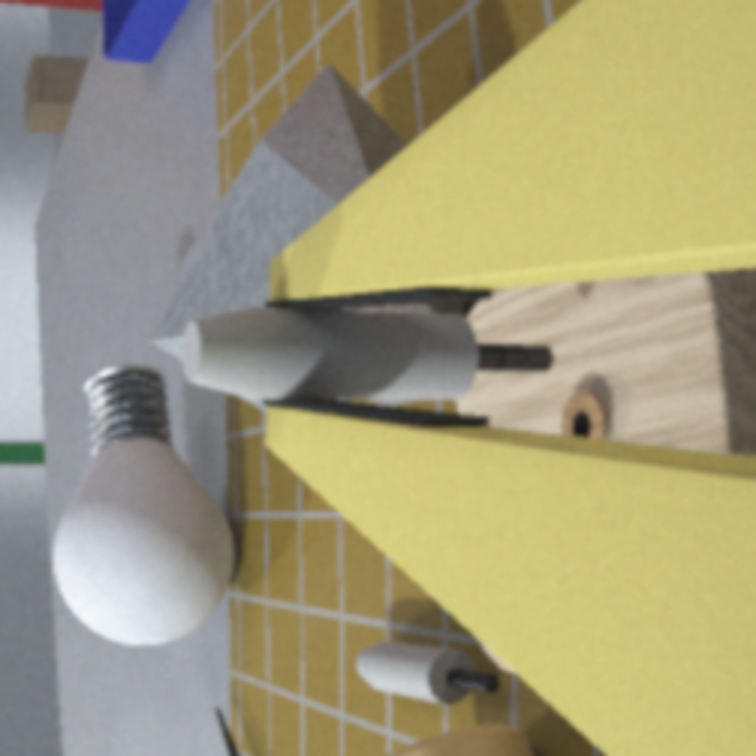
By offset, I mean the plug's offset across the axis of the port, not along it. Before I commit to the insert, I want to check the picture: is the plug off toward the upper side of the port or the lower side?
It's off toward the upper side in the picture.

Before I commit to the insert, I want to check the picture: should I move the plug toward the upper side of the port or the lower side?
Move it toward the lower side in the picture.
